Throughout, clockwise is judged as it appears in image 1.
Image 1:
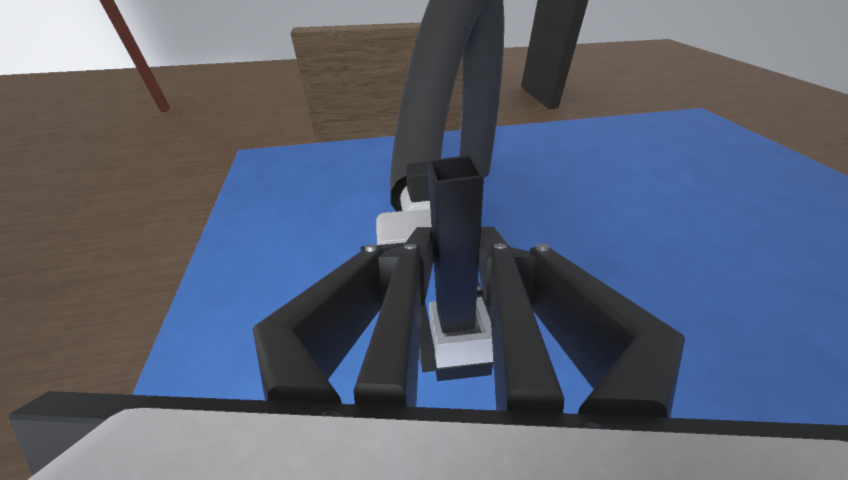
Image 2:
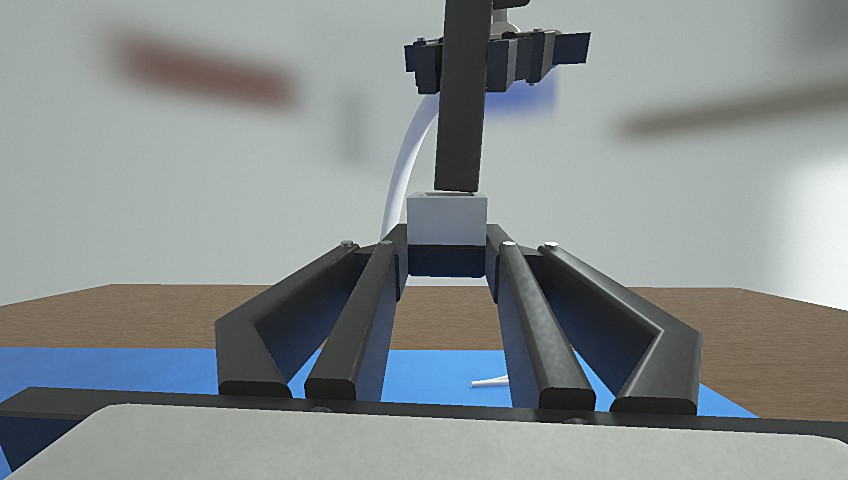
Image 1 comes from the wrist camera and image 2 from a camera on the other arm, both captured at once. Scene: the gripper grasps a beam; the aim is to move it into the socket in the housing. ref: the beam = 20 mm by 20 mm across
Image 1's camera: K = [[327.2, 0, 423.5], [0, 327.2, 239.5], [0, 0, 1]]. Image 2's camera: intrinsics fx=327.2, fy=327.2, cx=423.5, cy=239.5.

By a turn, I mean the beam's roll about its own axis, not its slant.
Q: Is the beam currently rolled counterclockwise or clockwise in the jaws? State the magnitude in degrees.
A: counterclockwise, 12°
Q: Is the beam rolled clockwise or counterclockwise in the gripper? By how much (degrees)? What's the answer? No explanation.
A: counterclockwise, 12°
